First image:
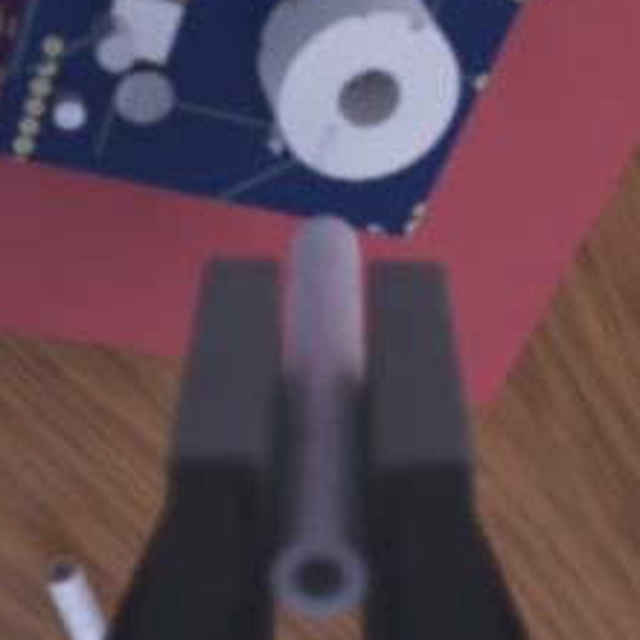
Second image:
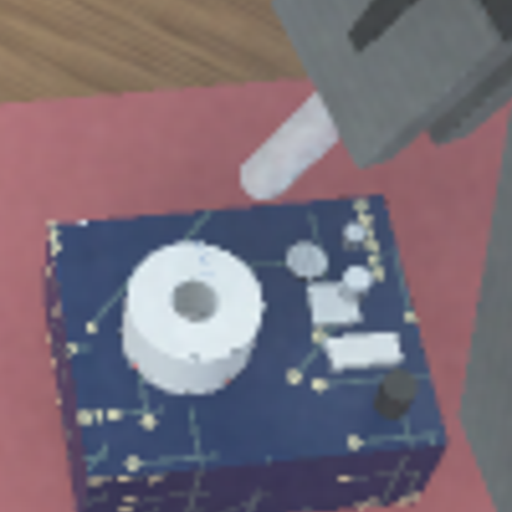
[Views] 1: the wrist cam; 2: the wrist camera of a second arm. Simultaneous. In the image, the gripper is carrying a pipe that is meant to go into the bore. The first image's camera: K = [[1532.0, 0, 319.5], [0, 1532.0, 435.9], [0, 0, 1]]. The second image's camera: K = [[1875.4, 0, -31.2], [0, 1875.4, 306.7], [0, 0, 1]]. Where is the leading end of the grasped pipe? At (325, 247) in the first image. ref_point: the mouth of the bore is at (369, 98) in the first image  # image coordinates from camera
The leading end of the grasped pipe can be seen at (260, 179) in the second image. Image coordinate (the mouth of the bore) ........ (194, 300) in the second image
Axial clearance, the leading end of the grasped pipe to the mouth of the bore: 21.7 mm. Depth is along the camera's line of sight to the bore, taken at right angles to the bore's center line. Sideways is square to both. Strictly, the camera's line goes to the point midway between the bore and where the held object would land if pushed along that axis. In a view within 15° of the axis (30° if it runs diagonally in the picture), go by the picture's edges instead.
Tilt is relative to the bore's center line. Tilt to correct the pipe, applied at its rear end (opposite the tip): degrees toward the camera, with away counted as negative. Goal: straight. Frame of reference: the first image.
-17°

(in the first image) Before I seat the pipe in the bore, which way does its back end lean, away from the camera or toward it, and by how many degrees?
Toward the camera, by 17 degrees.

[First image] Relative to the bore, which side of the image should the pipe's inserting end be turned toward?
Left

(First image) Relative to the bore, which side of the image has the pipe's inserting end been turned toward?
Right
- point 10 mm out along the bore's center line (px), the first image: (393, 145)
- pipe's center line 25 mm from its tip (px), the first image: (323, 357)
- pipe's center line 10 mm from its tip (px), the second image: (293, 148)
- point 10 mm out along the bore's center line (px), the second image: (202, 267)
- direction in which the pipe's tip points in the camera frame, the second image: [-0.33, 0.39, 0.86]
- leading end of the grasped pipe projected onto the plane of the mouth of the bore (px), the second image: (239, 256)
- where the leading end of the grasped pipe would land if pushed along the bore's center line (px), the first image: (279, 137)

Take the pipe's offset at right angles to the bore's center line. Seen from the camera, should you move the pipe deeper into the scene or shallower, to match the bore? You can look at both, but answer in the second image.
Shallower
